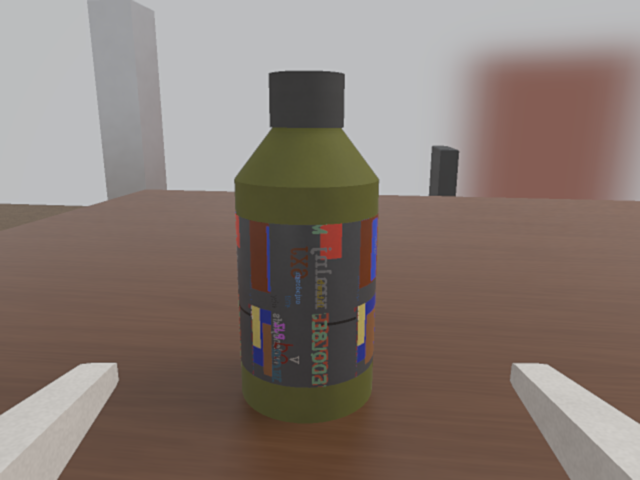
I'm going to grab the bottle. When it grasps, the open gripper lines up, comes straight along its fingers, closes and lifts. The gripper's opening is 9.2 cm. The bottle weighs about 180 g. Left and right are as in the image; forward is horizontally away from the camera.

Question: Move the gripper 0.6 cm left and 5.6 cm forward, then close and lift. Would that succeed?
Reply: No

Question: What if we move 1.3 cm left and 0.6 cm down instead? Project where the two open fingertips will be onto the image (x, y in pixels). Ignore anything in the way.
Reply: (64, 394) and (453, 394)

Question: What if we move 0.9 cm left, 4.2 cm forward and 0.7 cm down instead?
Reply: (146, 324) and (432, 325)

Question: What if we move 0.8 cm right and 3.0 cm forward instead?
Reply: (185, 319) and (497, 320)

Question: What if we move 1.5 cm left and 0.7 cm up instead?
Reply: (51, 342) and (451, 343)
